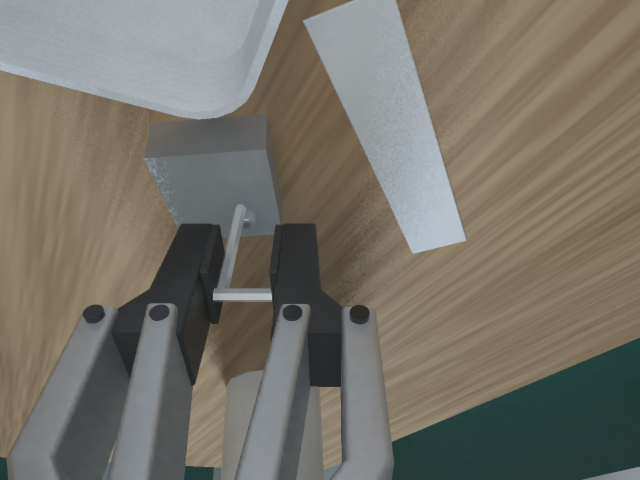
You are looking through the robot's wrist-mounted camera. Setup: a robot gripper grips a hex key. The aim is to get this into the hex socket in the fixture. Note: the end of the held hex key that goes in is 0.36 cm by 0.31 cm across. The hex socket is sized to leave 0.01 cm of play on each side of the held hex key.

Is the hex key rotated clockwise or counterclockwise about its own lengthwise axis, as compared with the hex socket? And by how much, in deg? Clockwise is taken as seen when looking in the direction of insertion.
Unclear from this view: probably between 9° clockwise and 29° counterclockwise. A closer look or another angle would help.

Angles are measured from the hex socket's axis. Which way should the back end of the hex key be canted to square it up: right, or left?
It should be canted right.

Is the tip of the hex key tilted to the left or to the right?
The tip is tilted to the right.

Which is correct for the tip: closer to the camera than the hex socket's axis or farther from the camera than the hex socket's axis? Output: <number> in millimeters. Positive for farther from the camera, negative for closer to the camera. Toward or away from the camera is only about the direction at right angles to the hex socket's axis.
-10

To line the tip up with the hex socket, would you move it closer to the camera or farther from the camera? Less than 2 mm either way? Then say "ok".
Farther

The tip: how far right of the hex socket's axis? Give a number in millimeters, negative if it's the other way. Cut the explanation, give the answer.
-2

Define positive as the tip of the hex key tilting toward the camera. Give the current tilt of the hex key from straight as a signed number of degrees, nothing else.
-15

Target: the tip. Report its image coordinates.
[240, 208]

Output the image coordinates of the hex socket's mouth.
[246, 225]

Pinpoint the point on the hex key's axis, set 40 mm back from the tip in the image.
[220, 295]

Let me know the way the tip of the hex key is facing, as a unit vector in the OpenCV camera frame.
[0.02, -0.64, 0.77]

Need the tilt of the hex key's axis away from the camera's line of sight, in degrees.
37°

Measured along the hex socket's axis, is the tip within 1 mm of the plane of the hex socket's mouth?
Yes

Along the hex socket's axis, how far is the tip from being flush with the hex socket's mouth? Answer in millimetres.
1 mm

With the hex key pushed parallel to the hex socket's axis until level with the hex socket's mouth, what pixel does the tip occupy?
[240, 206]

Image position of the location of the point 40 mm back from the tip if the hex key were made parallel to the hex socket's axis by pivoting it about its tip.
[235, 318]

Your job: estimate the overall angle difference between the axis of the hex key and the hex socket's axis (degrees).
16°
